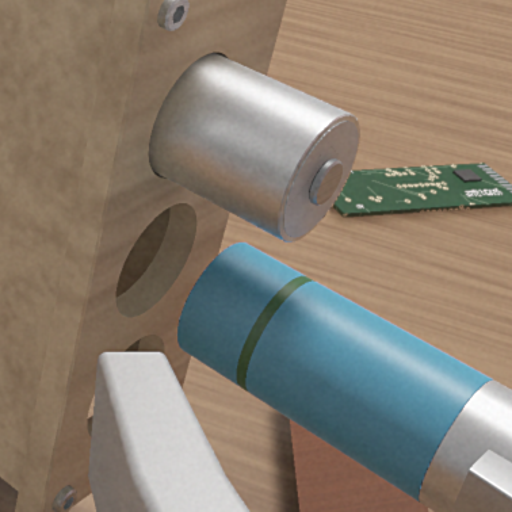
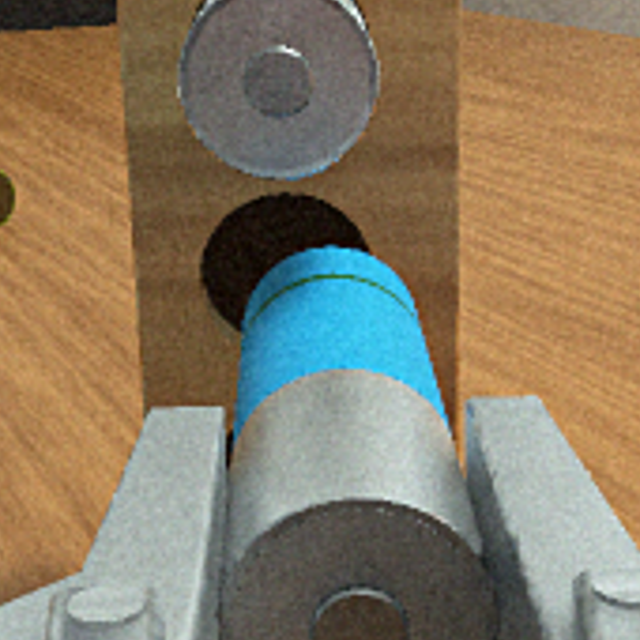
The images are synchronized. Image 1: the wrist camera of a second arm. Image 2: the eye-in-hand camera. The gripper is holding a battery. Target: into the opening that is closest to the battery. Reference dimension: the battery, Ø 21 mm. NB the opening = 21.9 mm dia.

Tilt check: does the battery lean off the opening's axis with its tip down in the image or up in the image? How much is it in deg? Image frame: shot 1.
0°
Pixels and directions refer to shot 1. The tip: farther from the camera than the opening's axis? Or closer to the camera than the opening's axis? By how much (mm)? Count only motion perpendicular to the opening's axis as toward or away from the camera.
Farther, 7 mm
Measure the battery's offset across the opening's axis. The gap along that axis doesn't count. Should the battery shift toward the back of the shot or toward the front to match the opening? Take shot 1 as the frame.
Toward the front
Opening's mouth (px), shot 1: (157, 260)
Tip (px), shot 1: (213, 296)
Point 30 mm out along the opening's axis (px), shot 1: (315, 355)
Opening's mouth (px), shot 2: (286, 278)
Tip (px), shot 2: (330, 330)
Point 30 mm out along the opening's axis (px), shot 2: (287, 357)
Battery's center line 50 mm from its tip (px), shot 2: (347, 510)
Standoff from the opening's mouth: 9 mm
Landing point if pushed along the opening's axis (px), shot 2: (328, 308)
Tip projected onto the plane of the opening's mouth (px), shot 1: (170, 270)
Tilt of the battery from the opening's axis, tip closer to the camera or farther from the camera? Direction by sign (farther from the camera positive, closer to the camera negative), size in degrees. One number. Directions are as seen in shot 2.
0
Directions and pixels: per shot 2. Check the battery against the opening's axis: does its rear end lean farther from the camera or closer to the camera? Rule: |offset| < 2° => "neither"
neither
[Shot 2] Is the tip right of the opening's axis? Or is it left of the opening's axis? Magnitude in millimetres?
Right, 5 mm
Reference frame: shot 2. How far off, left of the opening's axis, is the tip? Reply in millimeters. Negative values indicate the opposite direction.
-5
